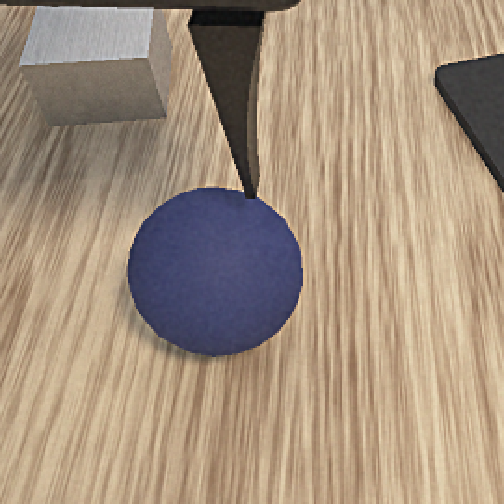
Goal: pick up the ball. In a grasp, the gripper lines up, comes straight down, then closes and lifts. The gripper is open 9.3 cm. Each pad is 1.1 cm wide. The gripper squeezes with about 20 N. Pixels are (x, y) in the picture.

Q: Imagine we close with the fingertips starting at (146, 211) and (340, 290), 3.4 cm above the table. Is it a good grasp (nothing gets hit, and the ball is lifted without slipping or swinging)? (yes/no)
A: yes
